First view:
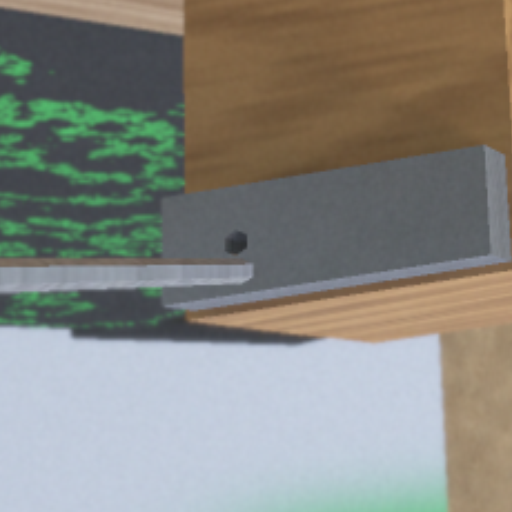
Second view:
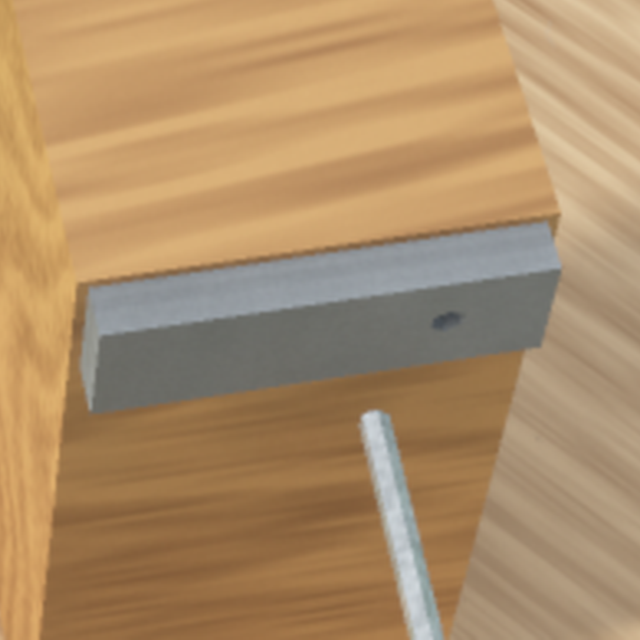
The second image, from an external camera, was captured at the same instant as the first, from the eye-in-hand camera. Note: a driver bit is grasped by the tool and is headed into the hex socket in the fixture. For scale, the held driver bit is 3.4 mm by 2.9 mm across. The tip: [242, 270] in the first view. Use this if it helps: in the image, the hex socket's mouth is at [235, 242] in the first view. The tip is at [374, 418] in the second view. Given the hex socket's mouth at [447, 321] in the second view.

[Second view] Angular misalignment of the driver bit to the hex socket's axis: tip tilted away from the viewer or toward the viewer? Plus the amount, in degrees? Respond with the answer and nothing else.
10.7° away

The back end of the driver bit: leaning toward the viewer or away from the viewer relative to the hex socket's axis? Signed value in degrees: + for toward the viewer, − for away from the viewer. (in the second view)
10.7

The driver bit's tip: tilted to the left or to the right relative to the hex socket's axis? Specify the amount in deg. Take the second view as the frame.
1.4° right

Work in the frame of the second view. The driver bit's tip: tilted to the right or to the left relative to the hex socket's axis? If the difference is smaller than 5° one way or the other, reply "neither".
neither

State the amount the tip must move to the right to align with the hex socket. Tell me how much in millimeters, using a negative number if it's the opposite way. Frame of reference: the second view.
10.5

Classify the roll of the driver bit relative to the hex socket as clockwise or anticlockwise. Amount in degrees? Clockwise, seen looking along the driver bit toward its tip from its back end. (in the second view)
7.1° clockwise

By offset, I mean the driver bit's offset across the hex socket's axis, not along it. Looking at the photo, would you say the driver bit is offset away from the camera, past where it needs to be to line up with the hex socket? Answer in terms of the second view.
No

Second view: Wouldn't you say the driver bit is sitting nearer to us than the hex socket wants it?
Yes

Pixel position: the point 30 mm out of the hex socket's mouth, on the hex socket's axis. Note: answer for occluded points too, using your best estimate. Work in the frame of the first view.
[42, 199]

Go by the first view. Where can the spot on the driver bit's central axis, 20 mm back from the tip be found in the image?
[121, 273]

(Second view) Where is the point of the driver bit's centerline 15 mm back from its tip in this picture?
[401, 534]

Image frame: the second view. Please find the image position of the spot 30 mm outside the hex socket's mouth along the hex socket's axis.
[520, 569]

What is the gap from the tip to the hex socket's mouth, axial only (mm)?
14.7

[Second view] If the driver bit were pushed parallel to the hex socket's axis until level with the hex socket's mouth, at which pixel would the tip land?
[340, 297]

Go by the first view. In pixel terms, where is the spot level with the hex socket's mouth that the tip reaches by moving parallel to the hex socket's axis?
[319, 285]

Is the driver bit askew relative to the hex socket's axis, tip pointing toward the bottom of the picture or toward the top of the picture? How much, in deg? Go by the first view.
8.1° up
